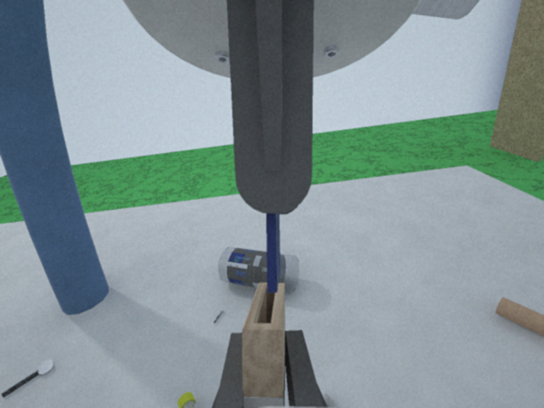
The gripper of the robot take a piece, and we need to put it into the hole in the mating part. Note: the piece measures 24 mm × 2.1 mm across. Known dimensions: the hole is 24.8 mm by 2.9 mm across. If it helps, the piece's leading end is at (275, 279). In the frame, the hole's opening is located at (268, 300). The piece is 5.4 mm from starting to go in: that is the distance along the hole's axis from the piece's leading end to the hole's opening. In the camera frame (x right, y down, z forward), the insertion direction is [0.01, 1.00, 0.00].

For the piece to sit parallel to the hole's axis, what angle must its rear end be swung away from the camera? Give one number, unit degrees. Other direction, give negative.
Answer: -3

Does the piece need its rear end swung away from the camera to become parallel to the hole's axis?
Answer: no

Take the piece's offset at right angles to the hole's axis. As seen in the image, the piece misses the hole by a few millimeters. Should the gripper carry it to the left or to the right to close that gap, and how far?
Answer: To the left, 1.8 mm

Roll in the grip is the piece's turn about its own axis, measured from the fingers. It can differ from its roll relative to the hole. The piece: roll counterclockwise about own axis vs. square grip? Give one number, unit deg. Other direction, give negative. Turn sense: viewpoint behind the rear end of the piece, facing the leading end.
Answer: 0

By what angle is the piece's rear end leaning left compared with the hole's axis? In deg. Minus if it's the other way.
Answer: 0

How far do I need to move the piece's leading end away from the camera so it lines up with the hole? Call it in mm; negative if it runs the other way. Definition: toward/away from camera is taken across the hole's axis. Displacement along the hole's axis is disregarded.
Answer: 1.0

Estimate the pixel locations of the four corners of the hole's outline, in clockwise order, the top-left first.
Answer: (266, 285), (276, 285), (270, 322), (256, 321)

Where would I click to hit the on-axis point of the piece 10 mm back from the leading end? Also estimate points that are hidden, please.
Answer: (274, 239)

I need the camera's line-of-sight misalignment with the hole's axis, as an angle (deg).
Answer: 70

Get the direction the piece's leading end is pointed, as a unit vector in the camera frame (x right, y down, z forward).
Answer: [0.02, 1.00, -0.06]

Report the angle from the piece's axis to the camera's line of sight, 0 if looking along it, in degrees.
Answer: 77

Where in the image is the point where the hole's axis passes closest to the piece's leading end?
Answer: (267, 278)

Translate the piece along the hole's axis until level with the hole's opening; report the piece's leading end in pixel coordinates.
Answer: (275, 301)

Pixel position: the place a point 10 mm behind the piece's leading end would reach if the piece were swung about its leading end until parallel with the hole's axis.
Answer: (274, 239)
